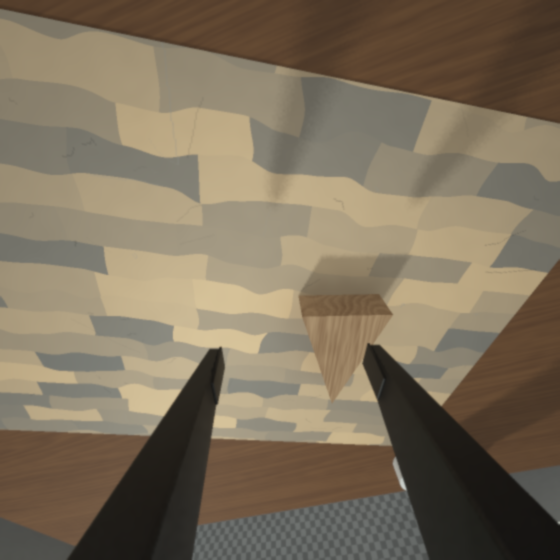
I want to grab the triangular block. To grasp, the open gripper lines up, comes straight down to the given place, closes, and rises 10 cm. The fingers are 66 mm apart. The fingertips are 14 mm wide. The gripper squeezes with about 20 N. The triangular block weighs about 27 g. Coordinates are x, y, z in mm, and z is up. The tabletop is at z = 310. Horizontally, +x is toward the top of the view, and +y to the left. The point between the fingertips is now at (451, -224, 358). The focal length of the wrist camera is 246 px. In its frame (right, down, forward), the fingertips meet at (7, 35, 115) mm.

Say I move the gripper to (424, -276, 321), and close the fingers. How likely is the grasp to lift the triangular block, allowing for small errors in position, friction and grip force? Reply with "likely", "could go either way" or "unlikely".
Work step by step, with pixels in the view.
Open fingertips: (316, 338) and (415, 336)
Their height above the table: 11 mm
Way in: a finger hits the triangular block at (318, 342).
Answer: unlikely

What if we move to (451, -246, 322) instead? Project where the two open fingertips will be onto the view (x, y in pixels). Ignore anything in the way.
(270, 308) and (380, 306)

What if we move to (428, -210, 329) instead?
(212, 345) and (319, 343)

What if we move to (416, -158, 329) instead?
(132, 361) and (237, 359)

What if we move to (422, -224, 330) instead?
(236, 353) and (341, 350)

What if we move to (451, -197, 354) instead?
(167, 351) and (305, 348)

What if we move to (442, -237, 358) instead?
(251, 368) and (386, 364)
